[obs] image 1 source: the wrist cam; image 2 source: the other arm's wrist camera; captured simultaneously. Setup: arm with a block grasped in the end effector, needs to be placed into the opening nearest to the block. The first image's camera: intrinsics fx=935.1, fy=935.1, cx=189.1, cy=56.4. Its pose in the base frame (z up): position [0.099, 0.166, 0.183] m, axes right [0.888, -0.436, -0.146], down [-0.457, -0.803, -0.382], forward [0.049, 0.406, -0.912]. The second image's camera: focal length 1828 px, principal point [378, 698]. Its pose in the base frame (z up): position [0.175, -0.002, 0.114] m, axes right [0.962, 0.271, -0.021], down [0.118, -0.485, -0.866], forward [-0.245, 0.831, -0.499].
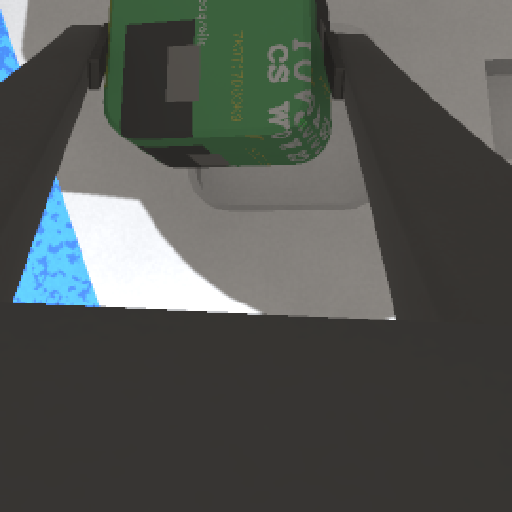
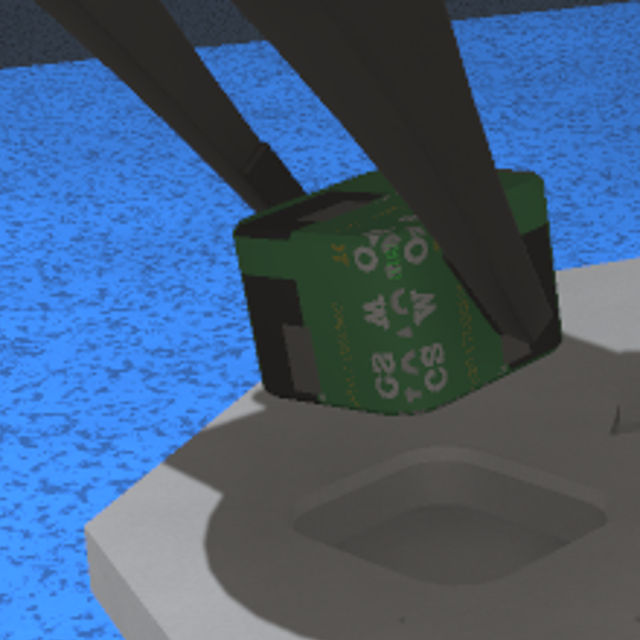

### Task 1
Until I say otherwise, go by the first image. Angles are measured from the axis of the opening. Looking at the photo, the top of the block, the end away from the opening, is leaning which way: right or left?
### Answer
left
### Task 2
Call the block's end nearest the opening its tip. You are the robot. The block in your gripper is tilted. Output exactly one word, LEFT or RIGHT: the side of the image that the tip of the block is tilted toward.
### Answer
RIGHT
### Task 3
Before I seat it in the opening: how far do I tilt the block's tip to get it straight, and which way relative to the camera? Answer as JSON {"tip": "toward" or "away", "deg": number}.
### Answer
{"tip": "toward", "deg": 2}
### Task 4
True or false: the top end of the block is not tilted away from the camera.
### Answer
True
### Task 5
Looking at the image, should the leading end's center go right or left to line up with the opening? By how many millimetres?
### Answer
7.0 mm right
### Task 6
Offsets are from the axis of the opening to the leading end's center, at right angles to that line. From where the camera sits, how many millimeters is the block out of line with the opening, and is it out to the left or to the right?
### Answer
7.0 mm, to the left
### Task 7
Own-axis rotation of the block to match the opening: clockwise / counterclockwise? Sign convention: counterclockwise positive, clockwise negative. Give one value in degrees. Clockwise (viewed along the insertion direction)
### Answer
+1
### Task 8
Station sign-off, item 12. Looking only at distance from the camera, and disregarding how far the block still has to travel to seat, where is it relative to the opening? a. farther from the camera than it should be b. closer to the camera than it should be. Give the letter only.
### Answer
a
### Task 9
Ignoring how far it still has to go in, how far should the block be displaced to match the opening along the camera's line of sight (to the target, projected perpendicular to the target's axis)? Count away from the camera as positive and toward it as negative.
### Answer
-2.1 mm
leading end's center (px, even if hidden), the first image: [238, 76]
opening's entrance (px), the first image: [285, 113]
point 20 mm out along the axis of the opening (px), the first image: [279, 76]
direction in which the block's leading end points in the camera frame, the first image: [0.28, 0.31, 0.91]
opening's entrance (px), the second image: [450, 510]
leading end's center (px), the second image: [413, 368]
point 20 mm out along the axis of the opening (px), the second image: [449, 372]
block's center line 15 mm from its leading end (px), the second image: [395, 259]
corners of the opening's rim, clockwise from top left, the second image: [270, 516], [439, 442], [628, 504], [462, 590]
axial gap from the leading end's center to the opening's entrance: 18.7 mm
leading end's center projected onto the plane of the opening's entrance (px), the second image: [414, 495]
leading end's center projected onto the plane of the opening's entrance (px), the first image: [247, 111]
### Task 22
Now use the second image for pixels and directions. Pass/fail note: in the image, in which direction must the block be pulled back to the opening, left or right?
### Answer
Right
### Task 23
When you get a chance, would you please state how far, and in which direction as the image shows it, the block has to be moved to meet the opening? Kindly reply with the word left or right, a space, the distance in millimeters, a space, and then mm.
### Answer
right 4.9 mm
